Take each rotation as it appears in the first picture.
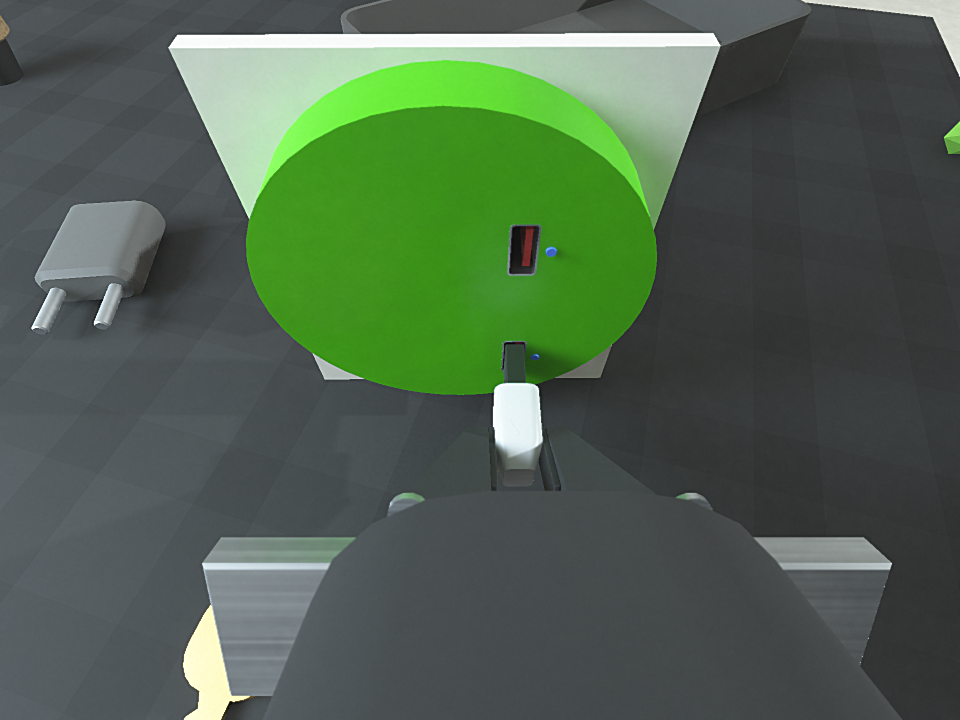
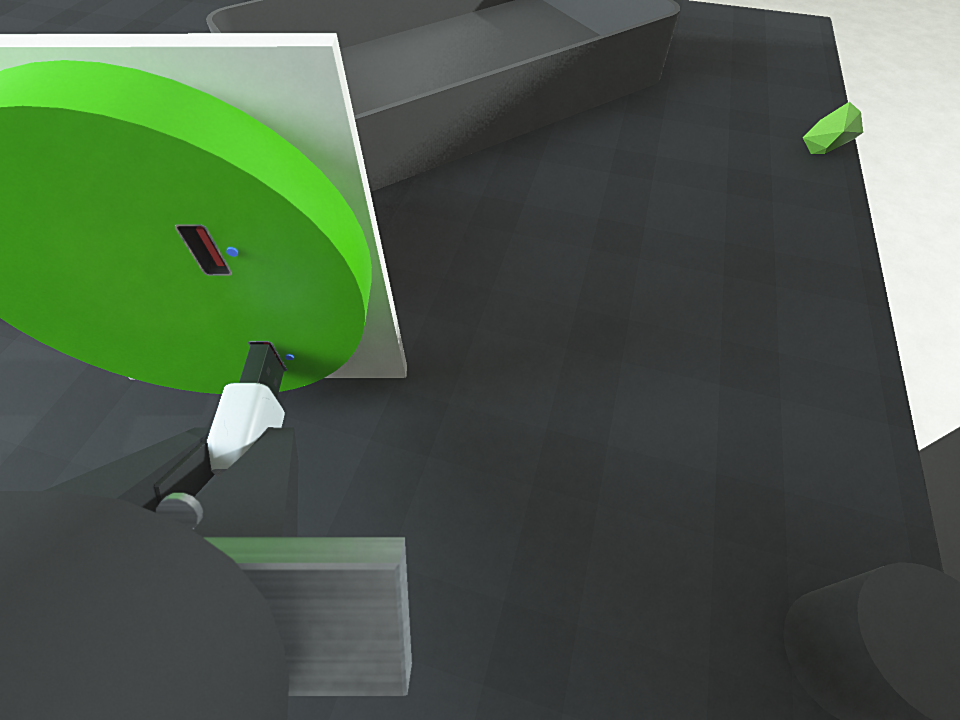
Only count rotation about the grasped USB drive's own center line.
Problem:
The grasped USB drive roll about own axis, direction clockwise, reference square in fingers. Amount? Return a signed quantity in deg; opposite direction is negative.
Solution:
0

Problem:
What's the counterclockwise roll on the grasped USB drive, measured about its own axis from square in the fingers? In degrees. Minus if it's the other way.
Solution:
0
